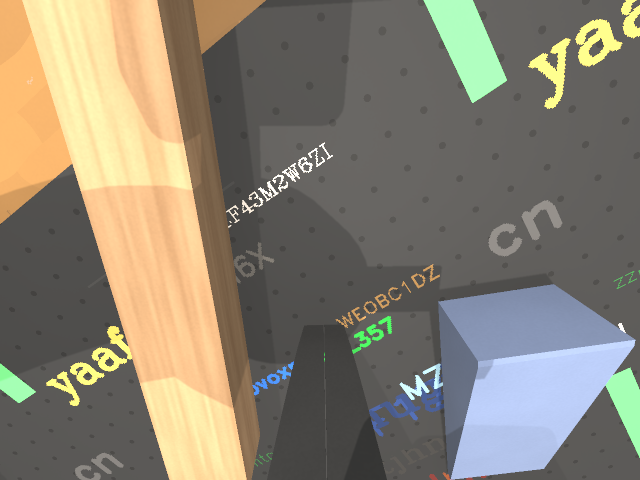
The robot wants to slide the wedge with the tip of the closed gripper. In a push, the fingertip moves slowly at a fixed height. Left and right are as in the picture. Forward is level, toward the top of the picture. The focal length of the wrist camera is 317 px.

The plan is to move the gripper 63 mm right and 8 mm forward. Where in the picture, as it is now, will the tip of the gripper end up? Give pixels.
(512, 309)

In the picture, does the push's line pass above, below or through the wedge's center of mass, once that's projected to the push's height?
Above it

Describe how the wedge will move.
It slides, and turns clockwise by about 30° (seen from above).

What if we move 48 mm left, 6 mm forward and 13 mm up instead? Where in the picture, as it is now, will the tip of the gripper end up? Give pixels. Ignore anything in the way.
(164, 341)

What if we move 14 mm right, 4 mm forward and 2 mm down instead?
(365, 317)
